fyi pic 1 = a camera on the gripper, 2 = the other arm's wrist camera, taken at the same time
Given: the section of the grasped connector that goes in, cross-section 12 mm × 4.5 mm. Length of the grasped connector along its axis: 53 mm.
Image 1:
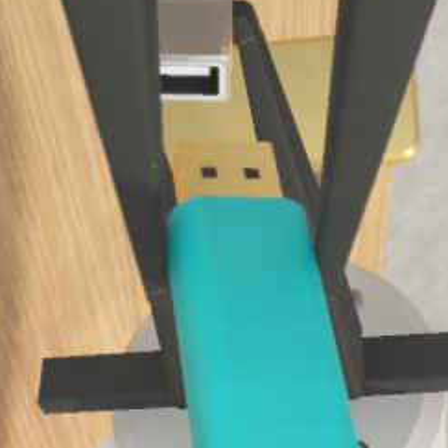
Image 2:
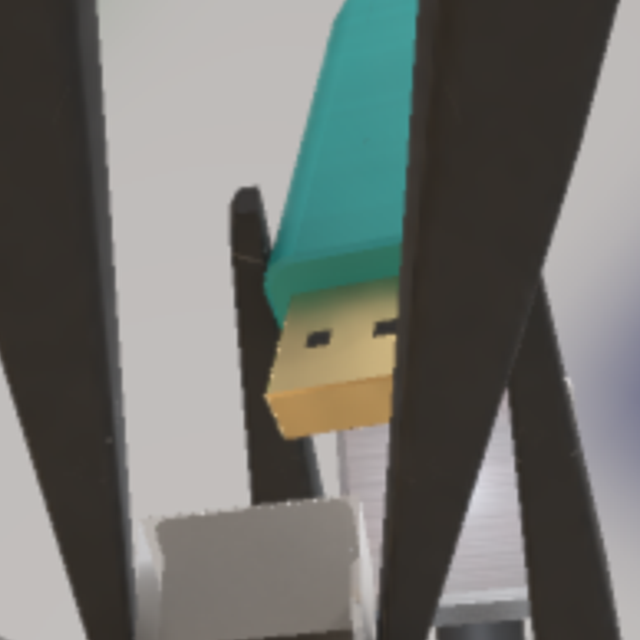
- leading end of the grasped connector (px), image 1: (221, 152)
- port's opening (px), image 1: (171, 79)
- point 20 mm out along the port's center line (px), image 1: (162, 193)
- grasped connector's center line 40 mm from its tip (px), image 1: (270, 424)
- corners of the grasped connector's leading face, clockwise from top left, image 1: (176, 137), (271, 141), (264, 166), (171, 164)
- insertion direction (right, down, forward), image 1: [0.02, -0.82, 0.58]
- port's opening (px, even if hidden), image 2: (258, 541)
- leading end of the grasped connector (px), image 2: (350, 407)
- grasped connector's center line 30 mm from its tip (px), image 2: (402, 162)
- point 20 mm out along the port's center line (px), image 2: (261, 359)
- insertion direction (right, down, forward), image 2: [-0.01, 0.77, -0.64]
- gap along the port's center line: 12.3 mm
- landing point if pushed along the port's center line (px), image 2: (353, 523)
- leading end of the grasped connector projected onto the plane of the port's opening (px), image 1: (223, 85)

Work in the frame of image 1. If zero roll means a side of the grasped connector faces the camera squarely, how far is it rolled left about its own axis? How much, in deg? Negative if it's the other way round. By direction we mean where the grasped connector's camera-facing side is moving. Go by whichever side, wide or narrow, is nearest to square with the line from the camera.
-17

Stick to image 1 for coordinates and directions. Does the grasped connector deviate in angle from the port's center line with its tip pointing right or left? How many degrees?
left, 9 degrees

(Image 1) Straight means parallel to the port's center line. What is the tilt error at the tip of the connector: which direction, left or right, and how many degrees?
Left, 9°

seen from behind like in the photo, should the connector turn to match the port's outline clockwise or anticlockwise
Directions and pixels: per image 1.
anticlockwise

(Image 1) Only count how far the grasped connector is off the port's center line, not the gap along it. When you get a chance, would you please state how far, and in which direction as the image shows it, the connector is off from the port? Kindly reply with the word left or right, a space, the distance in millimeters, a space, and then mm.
right 6.8 mm

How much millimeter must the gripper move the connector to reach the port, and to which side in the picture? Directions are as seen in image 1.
6.8 mm to the left

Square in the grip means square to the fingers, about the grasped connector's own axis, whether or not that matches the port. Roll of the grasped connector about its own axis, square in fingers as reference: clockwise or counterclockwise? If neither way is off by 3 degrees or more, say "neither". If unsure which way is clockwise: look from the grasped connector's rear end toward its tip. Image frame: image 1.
clockwise
